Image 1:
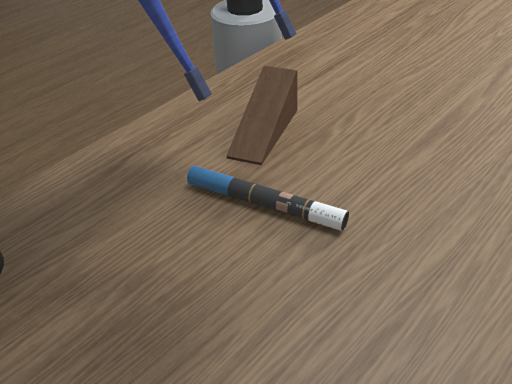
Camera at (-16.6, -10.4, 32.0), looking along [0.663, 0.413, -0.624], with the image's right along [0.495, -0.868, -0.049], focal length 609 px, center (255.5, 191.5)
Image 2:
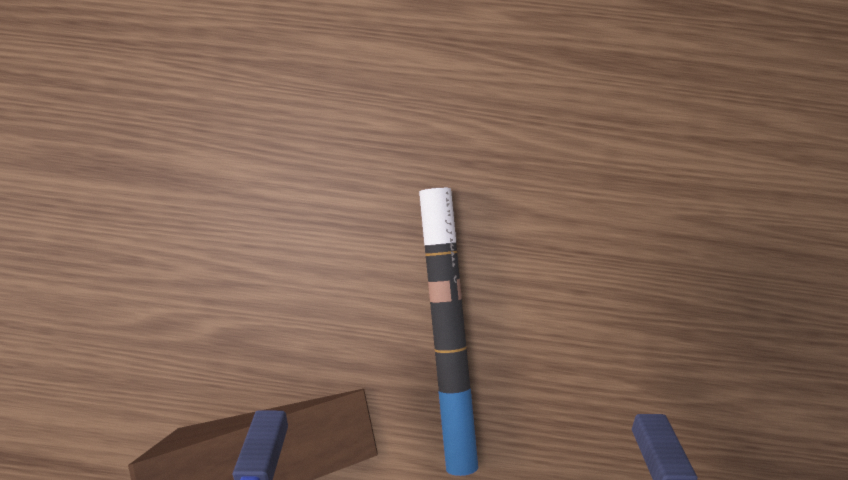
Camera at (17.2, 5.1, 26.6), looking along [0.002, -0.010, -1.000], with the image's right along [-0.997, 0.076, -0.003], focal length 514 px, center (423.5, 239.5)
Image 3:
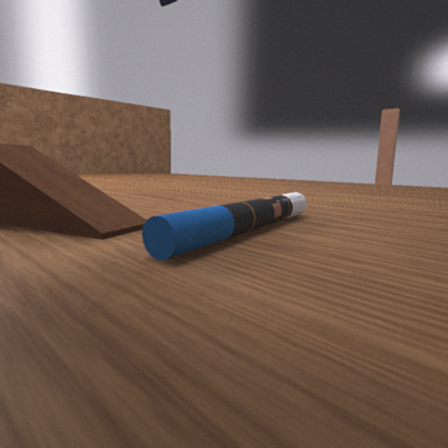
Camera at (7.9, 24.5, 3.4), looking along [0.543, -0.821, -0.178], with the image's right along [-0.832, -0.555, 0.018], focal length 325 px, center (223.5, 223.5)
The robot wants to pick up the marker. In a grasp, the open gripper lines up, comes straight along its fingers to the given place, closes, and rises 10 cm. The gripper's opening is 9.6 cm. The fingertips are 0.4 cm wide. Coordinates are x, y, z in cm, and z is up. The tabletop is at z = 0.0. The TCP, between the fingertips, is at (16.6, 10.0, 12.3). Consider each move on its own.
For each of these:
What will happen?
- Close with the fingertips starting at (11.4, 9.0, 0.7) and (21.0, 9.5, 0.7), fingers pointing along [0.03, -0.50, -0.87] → It's held firmly, and lifts cleanly.
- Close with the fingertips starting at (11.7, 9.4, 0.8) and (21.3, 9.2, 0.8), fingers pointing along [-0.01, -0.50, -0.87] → It's held firmly, and lifts cleanly.
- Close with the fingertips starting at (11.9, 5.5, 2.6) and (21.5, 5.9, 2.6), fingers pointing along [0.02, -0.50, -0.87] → The fingers miss it, and close on air.
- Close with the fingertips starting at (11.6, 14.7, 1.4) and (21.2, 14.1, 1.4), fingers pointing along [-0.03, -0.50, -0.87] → It slips out of the fingers as they lift.
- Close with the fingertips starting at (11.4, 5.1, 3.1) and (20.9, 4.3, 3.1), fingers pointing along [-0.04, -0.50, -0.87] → The fingers miss it, and close on air.
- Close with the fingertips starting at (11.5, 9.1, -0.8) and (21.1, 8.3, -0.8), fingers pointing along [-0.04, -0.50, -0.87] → A finger hits the table on the way in.
